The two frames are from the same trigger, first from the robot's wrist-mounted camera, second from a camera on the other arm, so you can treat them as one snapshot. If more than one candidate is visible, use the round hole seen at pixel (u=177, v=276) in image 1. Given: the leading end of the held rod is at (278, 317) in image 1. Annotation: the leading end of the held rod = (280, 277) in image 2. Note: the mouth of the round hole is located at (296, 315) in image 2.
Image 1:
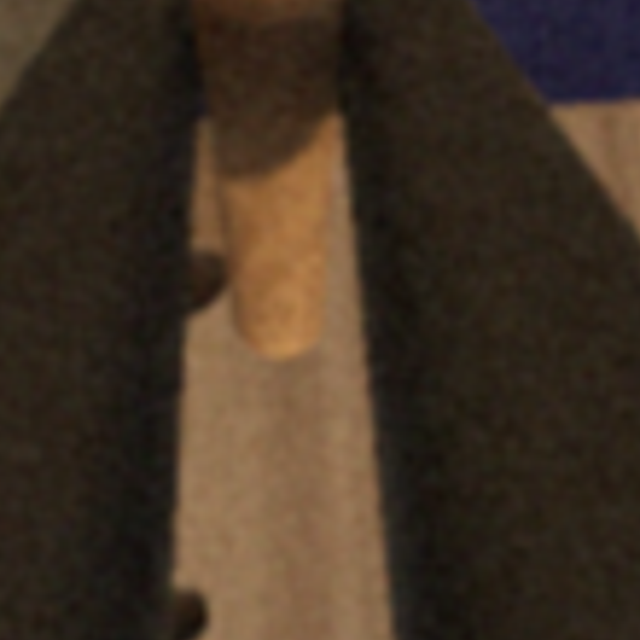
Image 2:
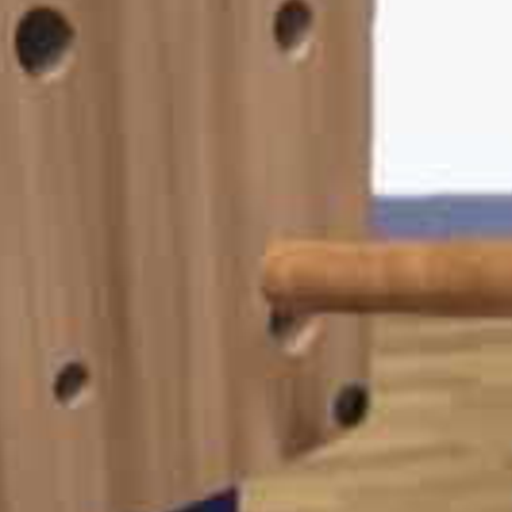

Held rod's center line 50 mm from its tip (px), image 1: (270, 103)
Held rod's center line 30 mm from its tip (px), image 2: (462, 278)
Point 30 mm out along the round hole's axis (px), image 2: (465, 362)
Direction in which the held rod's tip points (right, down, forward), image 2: [-0.83, -0.09, 0.55]
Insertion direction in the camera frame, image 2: [-0.83, -0.27, 0.49]
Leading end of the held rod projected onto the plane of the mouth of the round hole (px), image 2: (240, 267)
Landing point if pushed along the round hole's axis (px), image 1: (279, 348)

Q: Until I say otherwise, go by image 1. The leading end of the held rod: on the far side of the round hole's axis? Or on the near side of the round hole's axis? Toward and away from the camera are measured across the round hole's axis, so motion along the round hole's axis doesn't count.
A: Near side

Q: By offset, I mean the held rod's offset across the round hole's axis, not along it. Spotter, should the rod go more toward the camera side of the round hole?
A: No

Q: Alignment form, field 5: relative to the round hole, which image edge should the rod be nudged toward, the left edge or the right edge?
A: Left edge

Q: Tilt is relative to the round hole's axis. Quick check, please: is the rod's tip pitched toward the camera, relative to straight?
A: No

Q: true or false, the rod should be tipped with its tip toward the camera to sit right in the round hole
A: true

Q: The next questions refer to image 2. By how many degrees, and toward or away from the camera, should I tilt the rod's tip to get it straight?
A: 4 degrees, toward the camera.

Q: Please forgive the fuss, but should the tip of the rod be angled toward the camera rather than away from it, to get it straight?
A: Yes
